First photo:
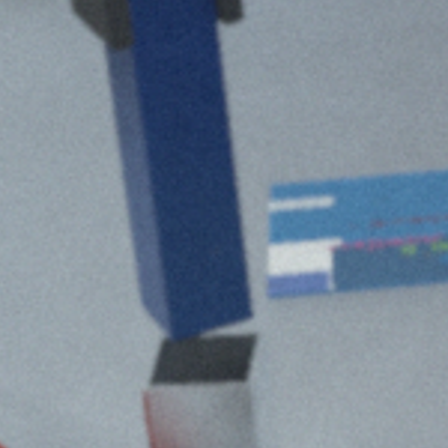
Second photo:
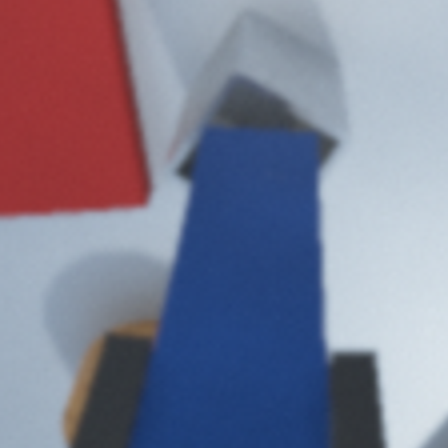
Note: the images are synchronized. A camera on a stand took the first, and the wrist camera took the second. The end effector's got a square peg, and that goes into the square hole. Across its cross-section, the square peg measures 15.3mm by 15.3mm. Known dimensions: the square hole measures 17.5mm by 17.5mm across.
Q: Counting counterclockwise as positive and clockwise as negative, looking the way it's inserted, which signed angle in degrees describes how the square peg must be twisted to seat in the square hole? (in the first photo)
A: -29°
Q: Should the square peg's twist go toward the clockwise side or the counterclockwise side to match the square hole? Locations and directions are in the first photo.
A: clockwise
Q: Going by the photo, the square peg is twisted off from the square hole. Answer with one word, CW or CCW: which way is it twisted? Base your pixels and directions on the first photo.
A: CCW
